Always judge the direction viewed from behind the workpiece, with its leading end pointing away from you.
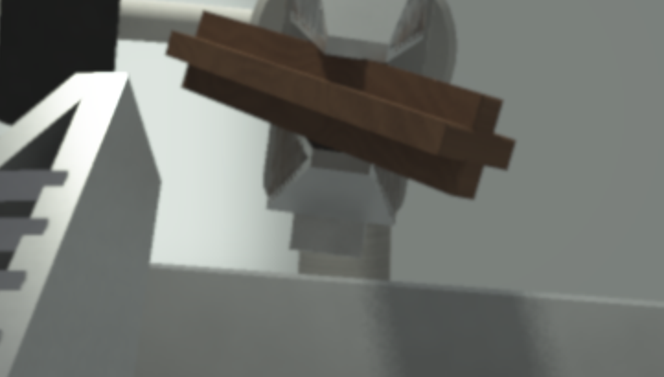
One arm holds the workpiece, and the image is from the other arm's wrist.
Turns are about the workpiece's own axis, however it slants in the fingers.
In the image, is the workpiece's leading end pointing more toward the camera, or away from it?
Toward

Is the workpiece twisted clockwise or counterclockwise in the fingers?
Counterclockwise
